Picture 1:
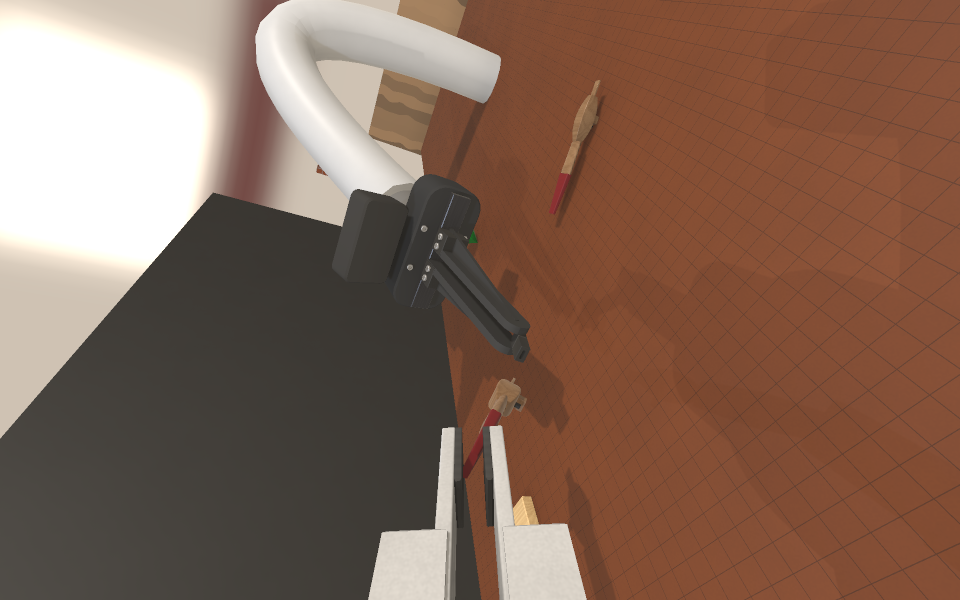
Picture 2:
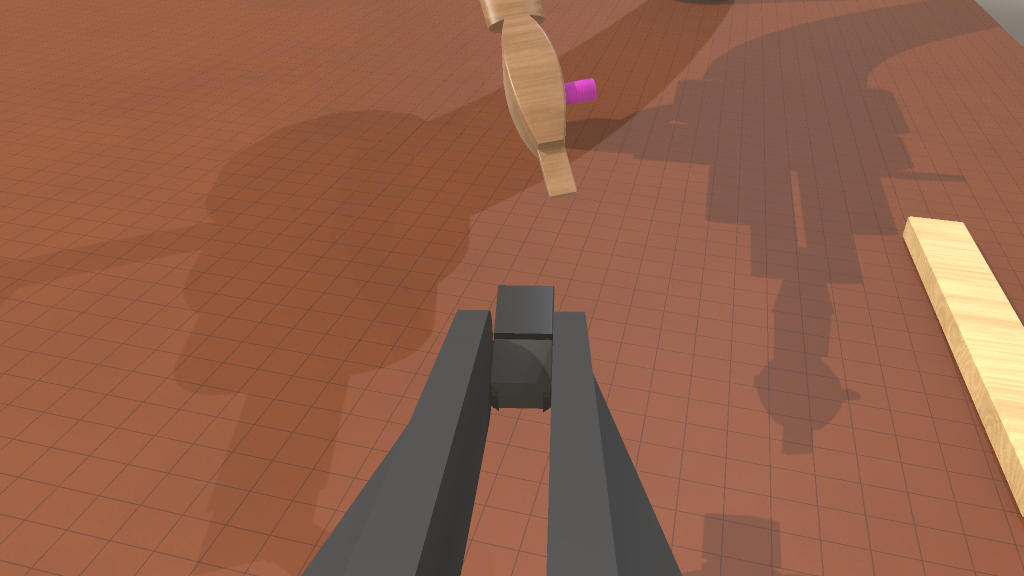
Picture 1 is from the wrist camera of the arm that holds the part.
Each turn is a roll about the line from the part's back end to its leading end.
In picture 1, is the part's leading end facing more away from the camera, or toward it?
away
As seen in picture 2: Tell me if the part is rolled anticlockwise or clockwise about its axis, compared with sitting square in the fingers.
anticlockwise
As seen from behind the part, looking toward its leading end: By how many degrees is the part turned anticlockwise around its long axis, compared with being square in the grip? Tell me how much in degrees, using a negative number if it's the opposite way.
-28
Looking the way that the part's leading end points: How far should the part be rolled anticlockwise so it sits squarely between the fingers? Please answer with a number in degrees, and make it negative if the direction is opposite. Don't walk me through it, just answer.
+28
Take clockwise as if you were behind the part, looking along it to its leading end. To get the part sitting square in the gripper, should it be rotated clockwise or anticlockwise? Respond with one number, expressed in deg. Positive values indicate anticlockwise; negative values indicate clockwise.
+28
